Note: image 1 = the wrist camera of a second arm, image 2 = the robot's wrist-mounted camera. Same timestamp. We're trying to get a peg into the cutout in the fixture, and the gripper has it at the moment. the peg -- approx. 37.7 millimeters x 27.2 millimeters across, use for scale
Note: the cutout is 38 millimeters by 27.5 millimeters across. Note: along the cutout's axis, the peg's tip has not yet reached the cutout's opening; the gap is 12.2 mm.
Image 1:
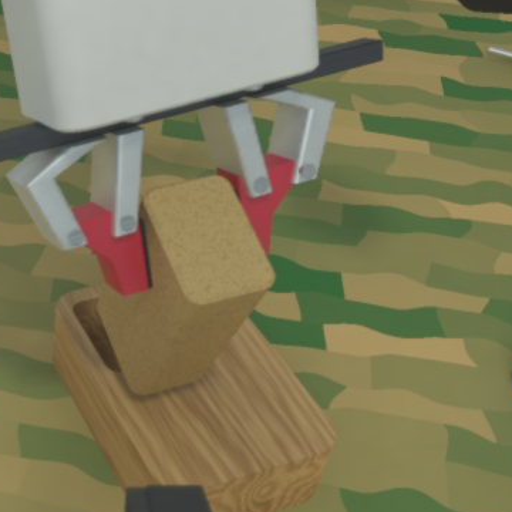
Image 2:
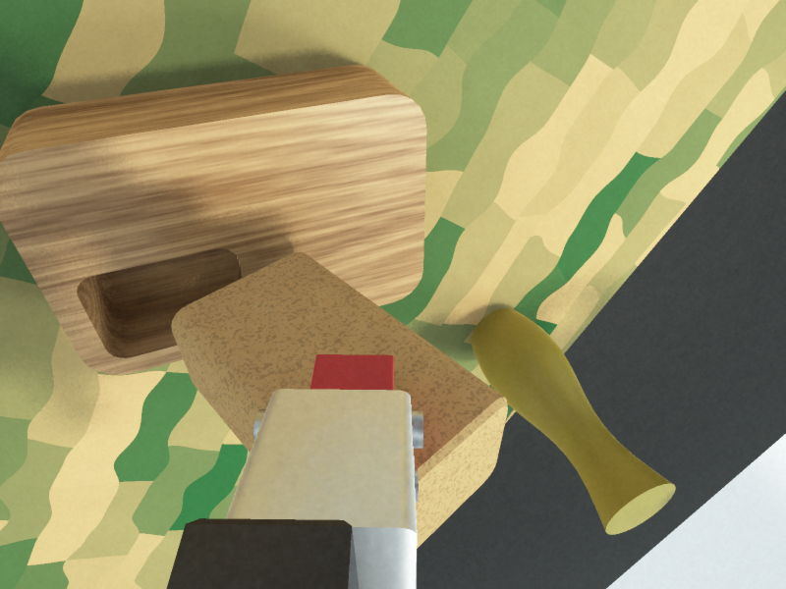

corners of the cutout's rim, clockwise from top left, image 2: (69, 281), (234, 244), (255, 324), (112, 362)
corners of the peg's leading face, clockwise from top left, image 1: (96, 301), (162, 285), (203, 376), (134, 395)
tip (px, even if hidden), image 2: (250, 318)
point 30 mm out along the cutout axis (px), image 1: (133, 264)
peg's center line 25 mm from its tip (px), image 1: (169, 304)
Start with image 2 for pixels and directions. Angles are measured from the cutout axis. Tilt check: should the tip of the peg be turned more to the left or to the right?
right
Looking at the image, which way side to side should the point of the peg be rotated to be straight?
Right
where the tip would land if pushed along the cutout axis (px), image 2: (242, 290)
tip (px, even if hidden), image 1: (149, 338)
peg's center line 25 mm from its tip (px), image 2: (309, 372)
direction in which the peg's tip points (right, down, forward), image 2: [-0.68, -0.47, 0.56]
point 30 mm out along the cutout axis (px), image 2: (180, 387)
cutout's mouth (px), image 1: (124, 329)
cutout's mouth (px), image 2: (172, 305)
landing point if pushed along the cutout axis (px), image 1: (145, 364)
